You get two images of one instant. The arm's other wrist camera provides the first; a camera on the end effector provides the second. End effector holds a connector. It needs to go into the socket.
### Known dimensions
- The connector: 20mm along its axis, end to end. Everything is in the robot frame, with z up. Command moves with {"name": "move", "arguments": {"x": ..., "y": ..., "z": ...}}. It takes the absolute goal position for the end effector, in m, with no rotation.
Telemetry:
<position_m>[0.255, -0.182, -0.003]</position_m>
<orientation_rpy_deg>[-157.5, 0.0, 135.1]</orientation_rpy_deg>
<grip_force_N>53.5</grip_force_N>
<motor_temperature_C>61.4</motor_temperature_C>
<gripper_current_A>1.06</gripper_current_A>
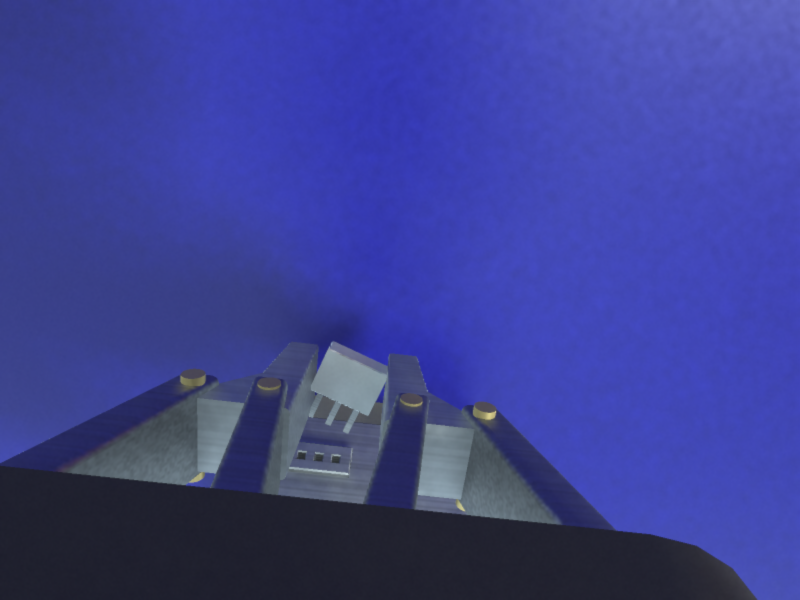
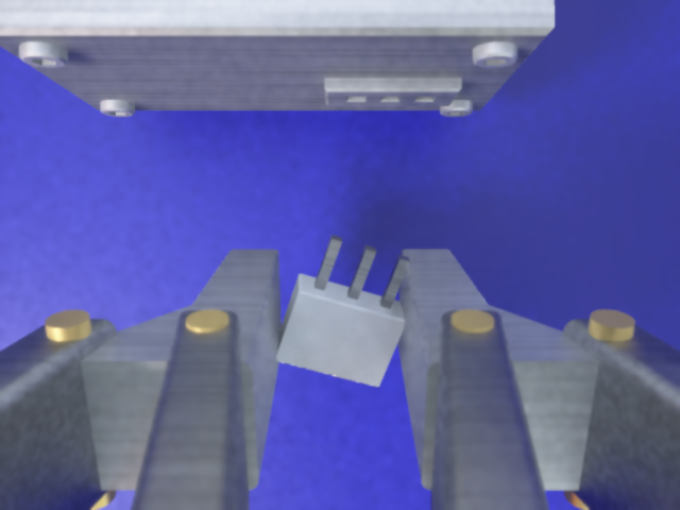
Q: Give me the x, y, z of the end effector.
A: [0.255, -0.182, -0.003]
